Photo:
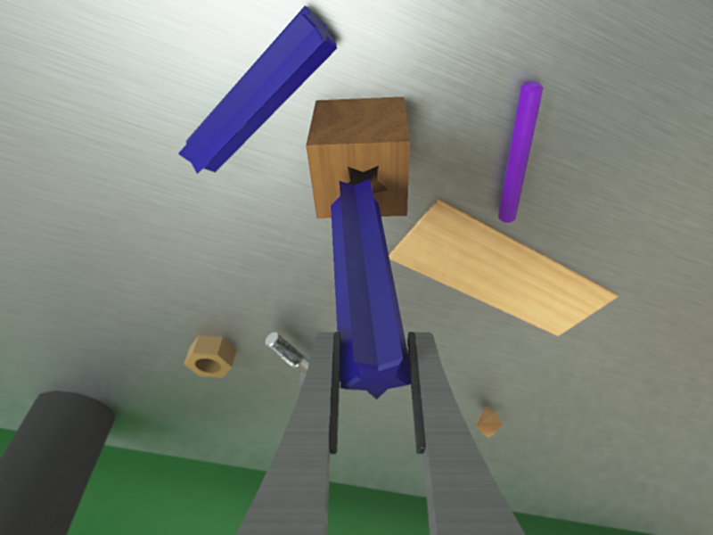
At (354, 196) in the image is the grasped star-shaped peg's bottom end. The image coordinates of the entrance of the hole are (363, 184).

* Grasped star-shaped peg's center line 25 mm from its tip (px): (359, 232)
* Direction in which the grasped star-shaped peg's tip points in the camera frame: [-0.08, -0.67, 0.73]
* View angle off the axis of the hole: 33°
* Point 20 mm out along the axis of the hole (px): (363, 211)
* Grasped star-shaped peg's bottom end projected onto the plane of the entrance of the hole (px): (354, 186)

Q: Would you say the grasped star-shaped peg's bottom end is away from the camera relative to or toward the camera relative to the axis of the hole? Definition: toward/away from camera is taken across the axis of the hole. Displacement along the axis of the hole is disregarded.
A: Away

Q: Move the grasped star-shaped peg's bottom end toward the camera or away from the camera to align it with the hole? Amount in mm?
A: Toward, 1.5 mm

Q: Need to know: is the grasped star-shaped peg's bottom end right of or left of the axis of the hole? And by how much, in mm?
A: Left, 3.9 mm

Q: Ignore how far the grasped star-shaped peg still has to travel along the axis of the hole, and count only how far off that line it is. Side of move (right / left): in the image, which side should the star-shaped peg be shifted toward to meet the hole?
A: Right

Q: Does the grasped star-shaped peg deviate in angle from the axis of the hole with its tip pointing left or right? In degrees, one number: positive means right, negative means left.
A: -6

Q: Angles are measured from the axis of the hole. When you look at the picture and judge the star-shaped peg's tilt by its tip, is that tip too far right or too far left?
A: The tip is too far left.

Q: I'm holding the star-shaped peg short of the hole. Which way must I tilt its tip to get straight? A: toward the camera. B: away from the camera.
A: A

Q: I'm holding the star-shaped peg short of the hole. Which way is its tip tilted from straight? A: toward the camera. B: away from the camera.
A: B

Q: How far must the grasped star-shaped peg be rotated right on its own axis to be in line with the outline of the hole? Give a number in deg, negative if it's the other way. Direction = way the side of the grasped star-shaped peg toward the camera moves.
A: -3

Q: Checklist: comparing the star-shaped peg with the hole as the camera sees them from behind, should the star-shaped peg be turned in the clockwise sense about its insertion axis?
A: No
